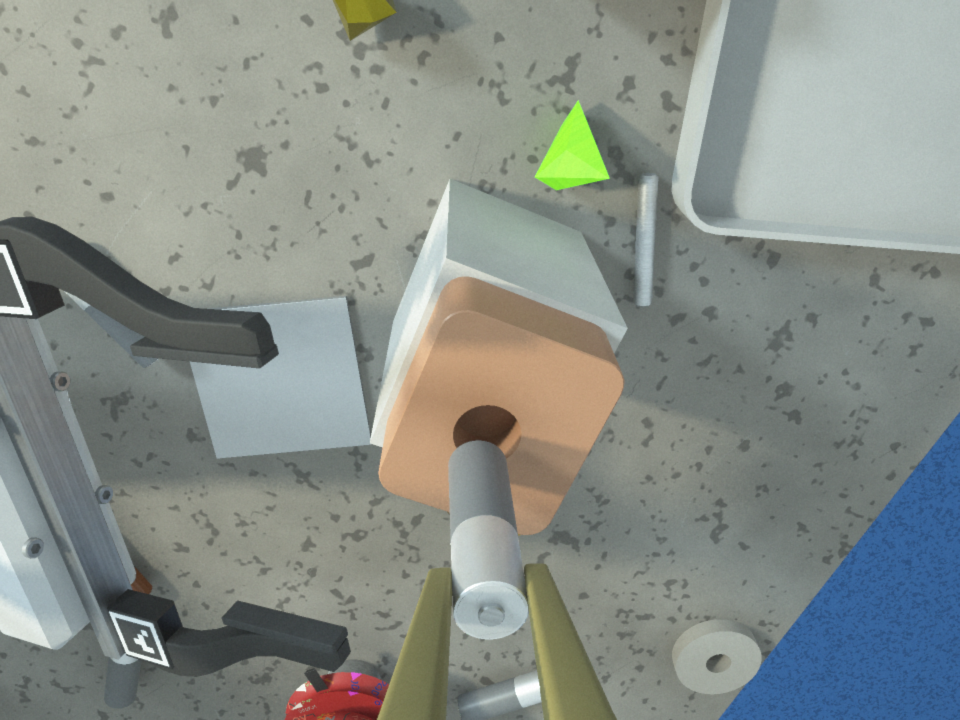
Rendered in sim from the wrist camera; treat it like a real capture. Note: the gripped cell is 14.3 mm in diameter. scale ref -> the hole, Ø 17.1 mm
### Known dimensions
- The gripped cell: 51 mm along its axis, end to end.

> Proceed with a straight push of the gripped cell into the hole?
No. Move the gripped cell 2.7 mm right and 4.4 mm toward the camera. Then guide it straight in.
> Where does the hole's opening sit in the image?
(487, 435)
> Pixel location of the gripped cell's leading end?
(477, 464)
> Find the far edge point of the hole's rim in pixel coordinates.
(488, 464)
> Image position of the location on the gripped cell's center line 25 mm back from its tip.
(483, 528)
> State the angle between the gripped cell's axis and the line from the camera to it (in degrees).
33
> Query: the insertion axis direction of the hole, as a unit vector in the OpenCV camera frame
[-0.02, -0.43, 0.90]
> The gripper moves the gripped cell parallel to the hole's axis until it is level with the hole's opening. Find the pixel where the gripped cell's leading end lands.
(476, 450)
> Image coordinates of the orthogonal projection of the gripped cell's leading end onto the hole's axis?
(488, 449)
